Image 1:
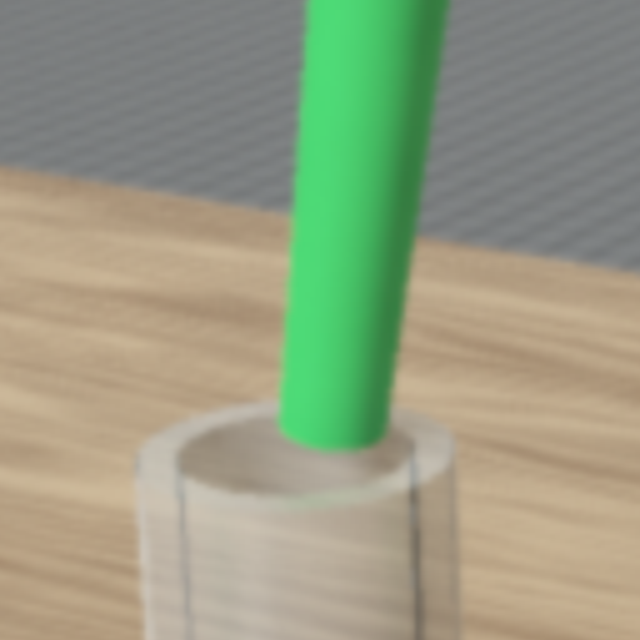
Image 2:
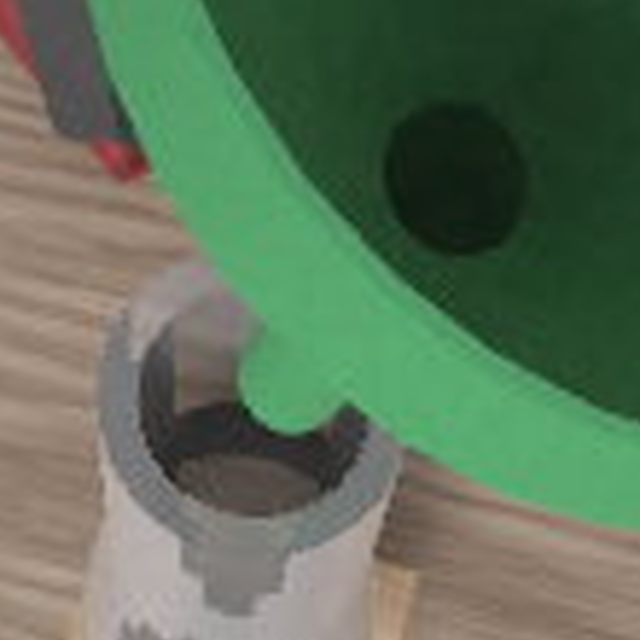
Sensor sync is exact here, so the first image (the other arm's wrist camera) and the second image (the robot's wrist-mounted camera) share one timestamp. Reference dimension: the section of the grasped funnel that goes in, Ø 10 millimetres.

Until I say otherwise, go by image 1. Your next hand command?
Swing the grasped funnel's back end 8° left and 8° away from the camera, pivoting on its tip. Shift the grasped funnel 2.7 mm left. Then slide it straight in.
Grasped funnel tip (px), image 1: [333, 425]
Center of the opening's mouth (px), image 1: [296, 452]
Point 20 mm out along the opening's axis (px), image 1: [283, 194]
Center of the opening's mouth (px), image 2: [255, 401]
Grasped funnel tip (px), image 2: [290, 377]
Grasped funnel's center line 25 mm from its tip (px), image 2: [386, 263]
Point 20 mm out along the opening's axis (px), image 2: [268, 290]
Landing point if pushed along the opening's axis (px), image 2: [289, 387]
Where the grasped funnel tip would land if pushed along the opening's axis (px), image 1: [334, 450]
